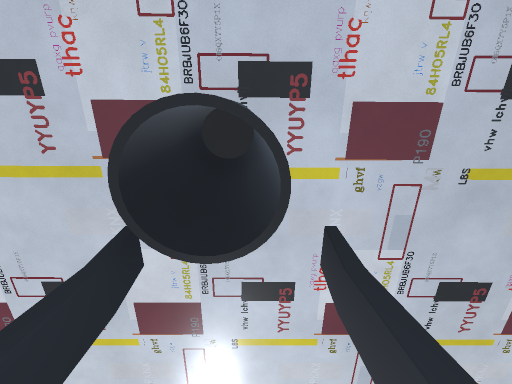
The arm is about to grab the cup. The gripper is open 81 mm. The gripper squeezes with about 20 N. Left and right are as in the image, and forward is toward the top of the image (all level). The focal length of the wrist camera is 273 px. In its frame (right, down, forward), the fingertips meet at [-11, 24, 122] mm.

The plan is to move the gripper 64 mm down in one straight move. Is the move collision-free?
Yes.
